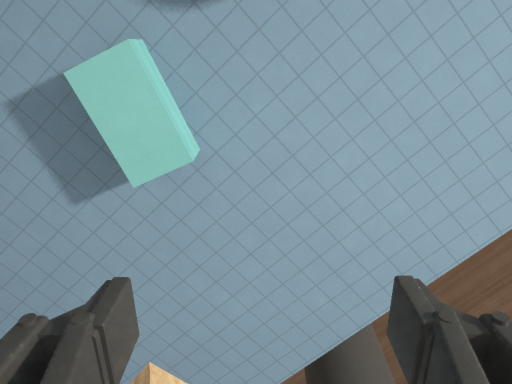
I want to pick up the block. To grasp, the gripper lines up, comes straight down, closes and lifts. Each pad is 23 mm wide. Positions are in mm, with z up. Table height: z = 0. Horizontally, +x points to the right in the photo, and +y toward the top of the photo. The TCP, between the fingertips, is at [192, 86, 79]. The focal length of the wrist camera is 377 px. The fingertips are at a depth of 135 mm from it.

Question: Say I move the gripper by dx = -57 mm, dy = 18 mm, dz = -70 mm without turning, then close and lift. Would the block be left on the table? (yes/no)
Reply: yes

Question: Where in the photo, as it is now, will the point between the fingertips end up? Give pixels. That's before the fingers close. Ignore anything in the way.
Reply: [150, 189]

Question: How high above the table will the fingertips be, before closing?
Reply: 9 mm

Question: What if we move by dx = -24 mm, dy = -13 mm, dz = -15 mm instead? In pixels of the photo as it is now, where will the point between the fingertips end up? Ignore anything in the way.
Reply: [202, 308]

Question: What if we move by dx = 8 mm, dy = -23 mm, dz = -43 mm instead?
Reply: [278, 288]

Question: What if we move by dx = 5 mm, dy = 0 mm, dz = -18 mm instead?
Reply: [273, 278]
